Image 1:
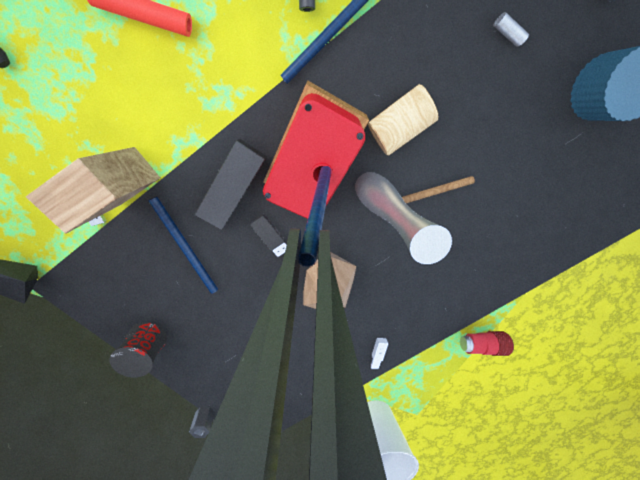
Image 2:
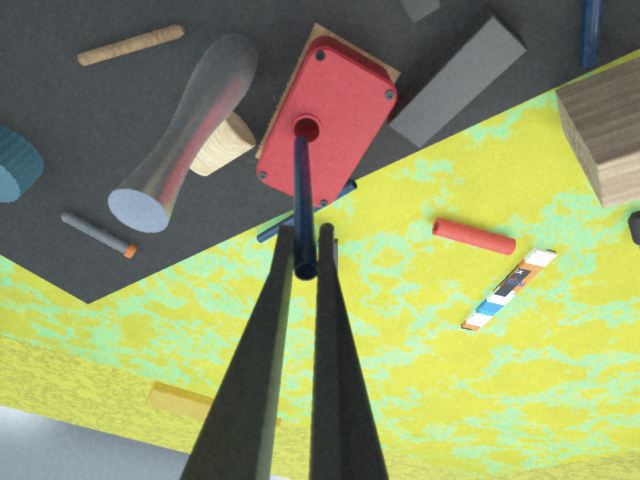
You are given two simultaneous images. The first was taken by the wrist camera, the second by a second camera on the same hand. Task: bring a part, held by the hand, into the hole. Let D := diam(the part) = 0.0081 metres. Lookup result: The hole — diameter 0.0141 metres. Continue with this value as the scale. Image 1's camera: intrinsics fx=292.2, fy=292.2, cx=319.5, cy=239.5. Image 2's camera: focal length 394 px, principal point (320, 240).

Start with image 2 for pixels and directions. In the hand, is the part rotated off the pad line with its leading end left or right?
left
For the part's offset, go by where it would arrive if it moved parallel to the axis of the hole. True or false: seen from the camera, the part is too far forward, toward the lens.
False
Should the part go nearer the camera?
Yes
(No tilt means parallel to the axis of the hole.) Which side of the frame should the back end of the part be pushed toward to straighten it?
Left
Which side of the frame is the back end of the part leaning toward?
Right
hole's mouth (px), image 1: (322, 174)
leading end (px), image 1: (326, 171)
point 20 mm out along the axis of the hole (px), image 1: (321, 185)
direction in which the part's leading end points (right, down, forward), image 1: [0.10, -0.56, 0.82]
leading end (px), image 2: (300, 143)
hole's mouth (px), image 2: (306, 130)
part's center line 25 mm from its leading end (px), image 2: (301, 163)
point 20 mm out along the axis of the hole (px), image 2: (304, 145)
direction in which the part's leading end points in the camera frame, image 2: [-0.06, -0.59, 0.80]
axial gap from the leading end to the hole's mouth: 5.6 mm
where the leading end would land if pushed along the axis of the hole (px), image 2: (301, 139)
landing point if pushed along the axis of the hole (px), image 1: (326, 168)
